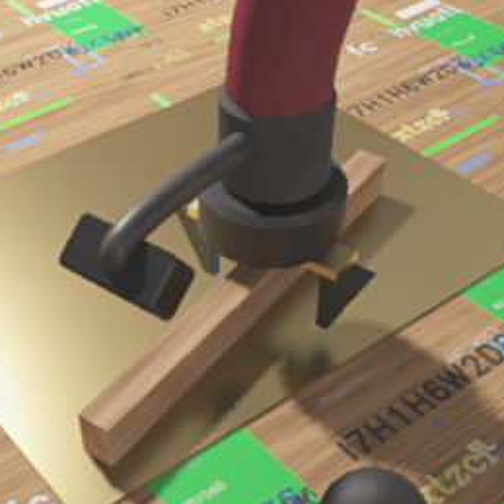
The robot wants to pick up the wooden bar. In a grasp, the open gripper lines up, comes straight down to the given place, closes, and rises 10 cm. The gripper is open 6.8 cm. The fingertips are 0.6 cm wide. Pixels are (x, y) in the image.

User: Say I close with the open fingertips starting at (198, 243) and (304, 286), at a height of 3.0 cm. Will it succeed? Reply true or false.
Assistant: false
